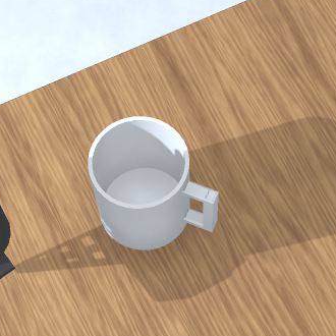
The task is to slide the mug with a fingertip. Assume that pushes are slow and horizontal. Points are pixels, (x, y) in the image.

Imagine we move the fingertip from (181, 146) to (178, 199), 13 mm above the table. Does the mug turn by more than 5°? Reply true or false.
true
